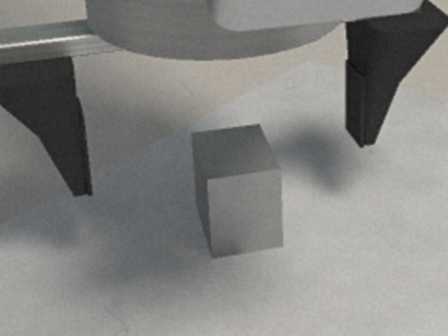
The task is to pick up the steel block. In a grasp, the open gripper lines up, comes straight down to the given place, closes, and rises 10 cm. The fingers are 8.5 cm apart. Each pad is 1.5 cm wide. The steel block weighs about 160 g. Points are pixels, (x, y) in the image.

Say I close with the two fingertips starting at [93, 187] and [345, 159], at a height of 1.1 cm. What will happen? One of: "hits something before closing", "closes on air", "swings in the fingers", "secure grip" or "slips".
secure grip
